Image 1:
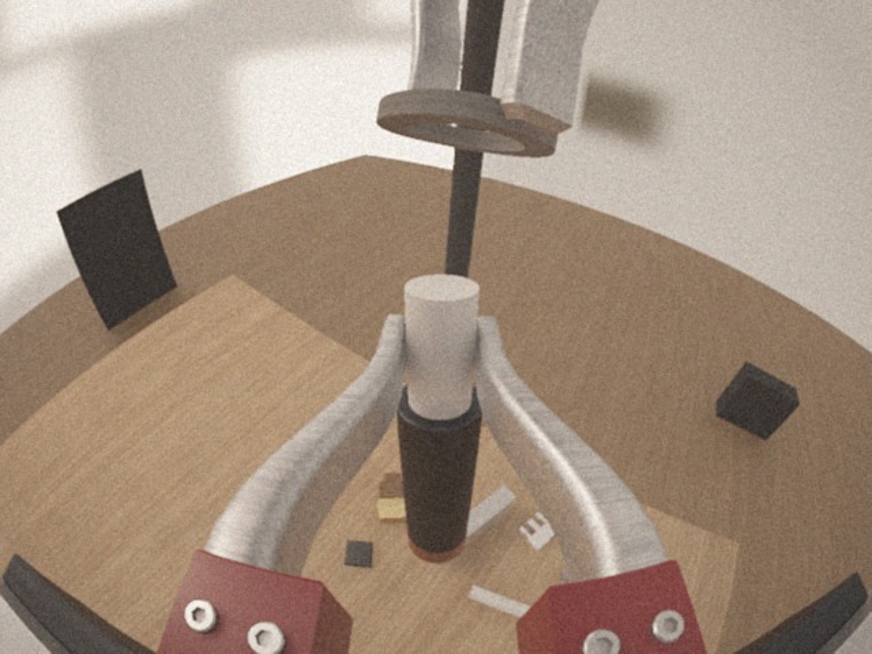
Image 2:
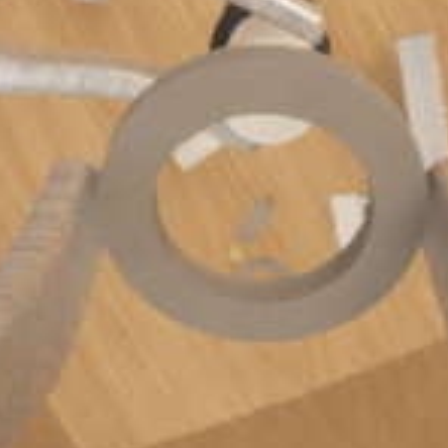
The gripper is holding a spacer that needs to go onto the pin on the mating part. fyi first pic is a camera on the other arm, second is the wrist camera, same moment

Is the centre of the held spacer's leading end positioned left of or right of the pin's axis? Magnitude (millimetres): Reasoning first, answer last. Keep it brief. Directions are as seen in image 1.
Leading end at [465, 138], pin at [441, 286]
Gap along the axis ≈ 33.3 mm
Pushed straight on, it lands at [460, 284]
Its miss has a component of 18.8 px right
Scale that way ≈ 4.33 px/mm
Offset = 18.8 / 4.33 = 4.3 mm
So: 4.3 mm right
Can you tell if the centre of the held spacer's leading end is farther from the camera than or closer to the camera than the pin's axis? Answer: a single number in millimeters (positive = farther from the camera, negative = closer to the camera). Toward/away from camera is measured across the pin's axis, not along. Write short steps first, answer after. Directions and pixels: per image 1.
Image 1: leading end at [465, 138], pin at [441, 286]
Image 2: leading end at [262, 194], pin at [269, 92]
Let g be the gap along the axis, d the offset away from image 1's camera, and s the offset to the right in image 1
s ≈ 4.3 mm
In image 1 it looks 31.8 mm out along the axis: 0.94 g + 0.35 d - 0.01 s = 31.8
In image 2 it looks -0.8 mm across the axis (right is positive): 0.87 d - 0.49 s = -0.8
Solving: g = 33.3 mm, d = 1.5 mm
So: 1.5
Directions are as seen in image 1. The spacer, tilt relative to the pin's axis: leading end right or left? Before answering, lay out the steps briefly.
Leading end at [465, 138]
10 mm back along its center line: [472, 95]
If it were straight, that would be at [466, 93]
The difference has a component of 6.8 px right
At about 4.77 px/mm, that's 6.8 / 4.77 = 1.4 mm
Its rear end leans asin(1.4 / 10) = 8° that way, so its leading end points left
So: left
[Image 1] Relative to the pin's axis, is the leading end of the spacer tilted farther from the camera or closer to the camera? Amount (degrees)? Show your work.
Leading end at [465, 138]
10 mm back along its center line: [472, 95]
If it were straight, that would be at [466, 93]
The difference has a component of 0.8 px farther from the camera
At about 0.89 px/mm, that's 0.8 / 0.89 = 0.9 mm
Its rear end leans asin(0.9 / 10) = 5° that way, so its leading end points closer to the camera
So: 5° closer
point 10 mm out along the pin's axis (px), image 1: [442, 243]
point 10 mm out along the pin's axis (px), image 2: [269, 108]
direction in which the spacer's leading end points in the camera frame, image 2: [0.00, -0.47, 0.88]
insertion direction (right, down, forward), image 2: [0.01, -0.32, 0.95]
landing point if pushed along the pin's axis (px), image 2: [264, 120]
